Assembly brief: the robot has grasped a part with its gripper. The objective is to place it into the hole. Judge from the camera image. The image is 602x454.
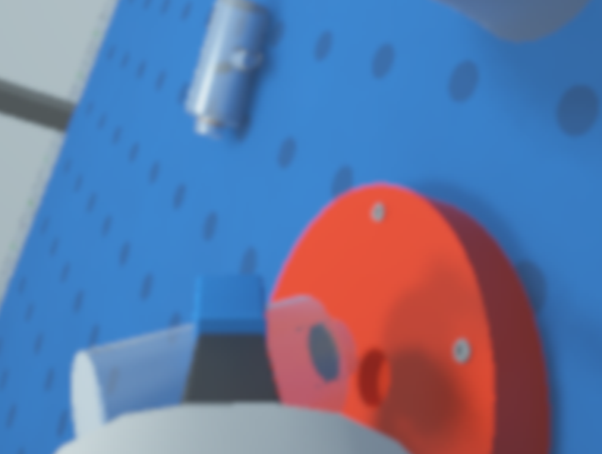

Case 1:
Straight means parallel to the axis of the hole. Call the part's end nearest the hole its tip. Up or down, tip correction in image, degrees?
Down 23°

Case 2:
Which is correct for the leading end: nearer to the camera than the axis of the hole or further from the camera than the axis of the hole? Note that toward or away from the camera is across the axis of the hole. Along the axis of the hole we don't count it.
Nearer

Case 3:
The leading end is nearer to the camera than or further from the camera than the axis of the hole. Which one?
Nearer
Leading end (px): (342, 346)
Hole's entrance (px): (371, 376)
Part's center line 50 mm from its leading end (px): (136, 407)
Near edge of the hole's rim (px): (387, 381)
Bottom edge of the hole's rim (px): (367, 406)
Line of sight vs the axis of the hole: 53°
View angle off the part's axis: 60°
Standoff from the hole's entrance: 17.2 mm
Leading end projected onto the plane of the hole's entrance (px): (401, 361)
